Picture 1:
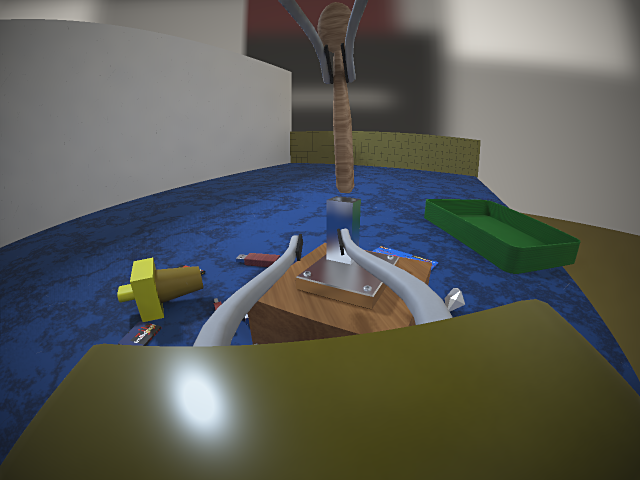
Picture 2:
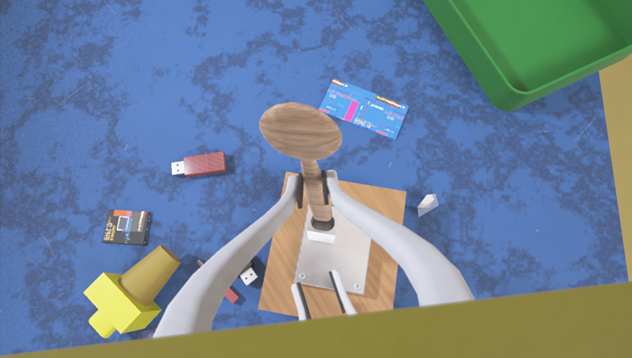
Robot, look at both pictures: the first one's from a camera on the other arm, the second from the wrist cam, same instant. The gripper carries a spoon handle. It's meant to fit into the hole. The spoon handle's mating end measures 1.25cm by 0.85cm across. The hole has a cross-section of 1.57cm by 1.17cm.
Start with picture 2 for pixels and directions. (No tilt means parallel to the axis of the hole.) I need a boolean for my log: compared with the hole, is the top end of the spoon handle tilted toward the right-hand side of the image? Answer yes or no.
no
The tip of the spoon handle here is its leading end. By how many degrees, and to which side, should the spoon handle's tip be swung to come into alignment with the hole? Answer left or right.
4 degrees, left
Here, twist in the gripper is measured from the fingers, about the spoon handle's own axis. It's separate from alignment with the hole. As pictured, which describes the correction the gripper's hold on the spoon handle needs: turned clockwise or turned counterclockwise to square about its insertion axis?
It needs to be turned counterclockwise.
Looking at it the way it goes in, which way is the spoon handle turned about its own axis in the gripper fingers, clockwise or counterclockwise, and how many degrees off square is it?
13° clockwise
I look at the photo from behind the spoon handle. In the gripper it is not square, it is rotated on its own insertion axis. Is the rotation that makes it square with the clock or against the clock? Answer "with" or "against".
against
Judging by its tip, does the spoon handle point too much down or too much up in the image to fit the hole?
down
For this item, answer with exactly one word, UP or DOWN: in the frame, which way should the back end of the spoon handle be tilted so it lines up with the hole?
DOWN
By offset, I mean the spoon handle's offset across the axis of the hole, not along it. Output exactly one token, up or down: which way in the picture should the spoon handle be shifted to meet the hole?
down
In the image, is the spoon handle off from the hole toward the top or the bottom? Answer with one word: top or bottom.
top
